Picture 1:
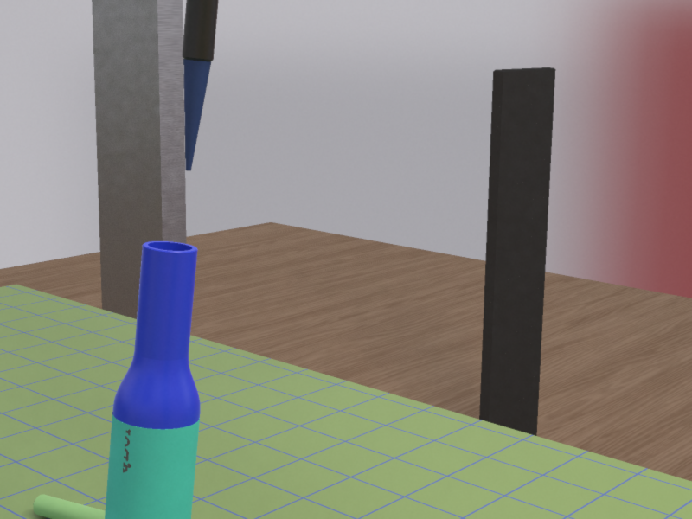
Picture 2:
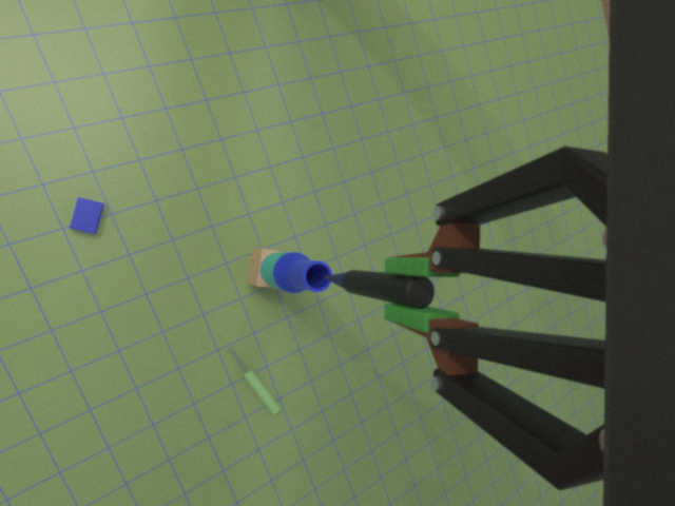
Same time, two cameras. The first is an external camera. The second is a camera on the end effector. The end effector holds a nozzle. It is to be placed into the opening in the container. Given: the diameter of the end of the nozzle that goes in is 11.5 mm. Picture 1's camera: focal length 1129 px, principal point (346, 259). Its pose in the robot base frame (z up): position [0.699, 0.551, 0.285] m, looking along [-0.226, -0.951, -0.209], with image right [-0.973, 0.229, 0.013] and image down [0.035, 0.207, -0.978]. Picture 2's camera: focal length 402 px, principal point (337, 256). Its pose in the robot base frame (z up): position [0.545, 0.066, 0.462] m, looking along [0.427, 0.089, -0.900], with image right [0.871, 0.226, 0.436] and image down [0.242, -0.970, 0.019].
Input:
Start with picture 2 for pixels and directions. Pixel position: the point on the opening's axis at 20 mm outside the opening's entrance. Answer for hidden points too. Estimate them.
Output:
(326, 277)
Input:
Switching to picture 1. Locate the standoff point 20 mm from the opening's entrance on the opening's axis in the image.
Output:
(173, 200)
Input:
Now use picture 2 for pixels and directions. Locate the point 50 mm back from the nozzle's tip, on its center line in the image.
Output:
(355, 282)
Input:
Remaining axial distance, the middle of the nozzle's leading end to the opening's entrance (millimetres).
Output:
33.0 mm
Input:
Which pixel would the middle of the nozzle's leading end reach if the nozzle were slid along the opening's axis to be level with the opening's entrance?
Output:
(311, 275)
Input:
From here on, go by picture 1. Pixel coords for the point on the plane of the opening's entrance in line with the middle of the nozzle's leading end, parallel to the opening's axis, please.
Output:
(181, 247)
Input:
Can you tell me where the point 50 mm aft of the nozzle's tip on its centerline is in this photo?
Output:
(198, 51)
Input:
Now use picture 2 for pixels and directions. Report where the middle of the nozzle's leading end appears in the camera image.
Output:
(326, 277)
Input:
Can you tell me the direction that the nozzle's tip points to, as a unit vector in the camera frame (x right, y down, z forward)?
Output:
[-0.35, 0.00, 0.94]
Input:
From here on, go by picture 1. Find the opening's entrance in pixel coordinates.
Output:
(170, 246)
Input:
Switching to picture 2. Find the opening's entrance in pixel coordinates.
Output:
(318, 276)
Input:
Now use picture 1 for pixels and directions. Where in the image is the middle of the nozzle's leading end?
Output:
(188, 170)
